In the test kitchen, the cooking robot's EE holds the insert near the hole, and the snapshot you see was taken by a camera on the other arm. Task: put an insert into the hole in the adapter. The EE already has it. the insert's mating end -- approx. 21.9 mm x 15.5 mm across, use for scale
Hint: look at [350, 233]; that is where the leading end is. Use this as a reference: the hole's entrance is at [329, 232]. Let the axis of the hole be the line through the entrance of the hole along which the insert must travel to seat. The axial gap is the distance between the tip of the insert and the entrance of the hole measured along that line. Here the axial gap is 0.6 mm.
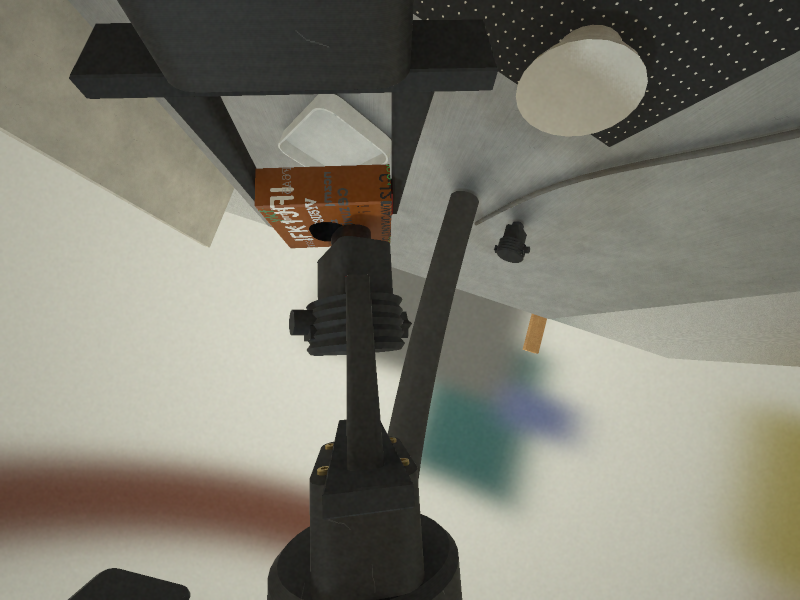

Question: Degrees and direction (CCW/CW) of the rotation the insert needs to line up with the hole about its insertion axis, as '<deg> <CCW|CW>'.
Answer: 27.1 CCW
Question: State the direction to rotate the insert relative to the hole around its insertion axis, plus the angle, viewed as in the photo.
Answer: counterclockwise, 27.1°
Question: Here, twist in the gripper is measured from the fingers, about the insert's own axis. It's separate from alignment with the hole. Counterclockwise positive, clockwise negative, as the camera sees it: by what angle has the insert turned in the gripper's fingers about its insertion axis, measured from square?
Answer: -21.0°
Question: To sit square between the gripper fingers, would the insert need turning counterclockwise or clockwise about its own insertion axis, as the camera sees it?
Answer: Counterclockwise
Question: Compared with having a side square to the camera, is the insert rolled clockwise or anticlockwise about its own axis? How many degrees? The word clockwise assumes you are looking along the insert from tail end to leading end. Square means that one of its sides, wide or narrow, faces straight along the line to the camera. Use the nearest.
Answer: 21.7° clockwise
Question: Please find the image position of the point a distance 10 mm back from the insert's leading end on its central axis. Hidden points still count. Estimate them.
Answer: [351, 254]
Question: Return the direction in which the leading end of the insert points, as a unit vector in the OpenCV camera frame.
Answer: [-0.06, -0.98, 0.19]
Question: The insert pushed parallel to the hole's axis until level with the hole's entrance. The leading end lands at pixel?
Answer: [350, 232]
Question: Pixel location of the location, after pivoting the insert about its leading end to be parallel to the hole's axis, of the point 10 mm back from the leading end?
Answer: [351, 254]
